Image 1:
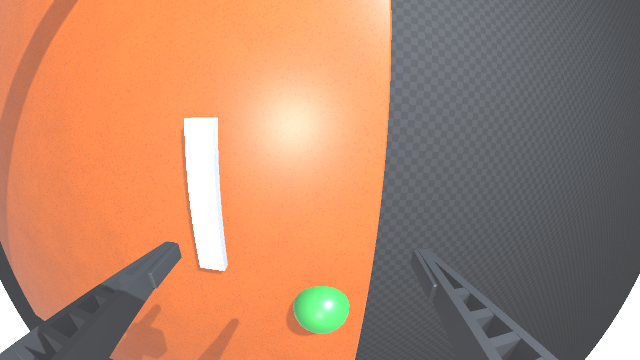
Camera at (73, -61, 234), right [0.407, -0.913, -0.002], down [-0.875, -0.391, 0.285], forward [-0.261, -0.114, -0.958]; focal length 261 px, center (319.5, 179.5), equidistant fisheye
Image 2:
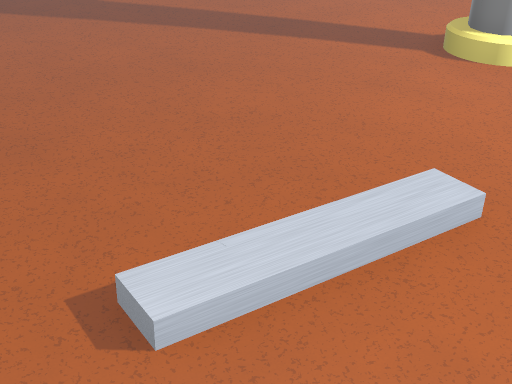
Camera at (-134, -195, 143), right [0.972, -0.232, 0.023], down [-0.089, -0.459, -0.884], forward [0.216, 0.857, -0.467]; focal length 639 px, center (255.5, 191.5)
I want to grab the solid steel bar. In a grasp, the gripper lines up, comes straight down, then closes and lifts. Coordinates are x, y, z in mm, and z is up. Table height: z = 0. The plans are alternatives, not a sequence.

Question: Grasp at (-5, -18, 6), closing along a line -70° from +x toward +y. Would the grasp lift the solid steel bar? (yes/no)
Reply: no

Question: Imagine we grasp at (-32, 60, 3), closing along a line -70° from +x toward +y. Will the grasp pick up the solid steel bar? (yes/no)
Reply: no

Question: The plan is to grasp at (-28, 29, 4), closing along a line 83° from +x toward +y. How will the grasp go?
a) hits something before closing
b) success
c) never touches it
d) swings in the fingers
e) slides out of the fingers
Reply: d

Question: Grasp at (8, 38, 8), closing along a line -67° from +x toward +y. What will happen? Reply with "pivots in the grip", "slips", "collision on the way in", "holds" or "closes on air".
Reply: pivots in the grip

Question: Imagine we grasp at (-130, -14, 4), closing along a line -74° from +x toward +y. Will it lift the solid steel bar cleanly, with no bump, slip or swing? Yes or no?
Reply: No

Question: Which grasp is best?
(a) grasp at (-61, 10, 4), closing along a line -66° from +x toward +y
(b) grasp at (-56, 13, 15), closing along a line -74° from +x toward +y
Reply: (a)
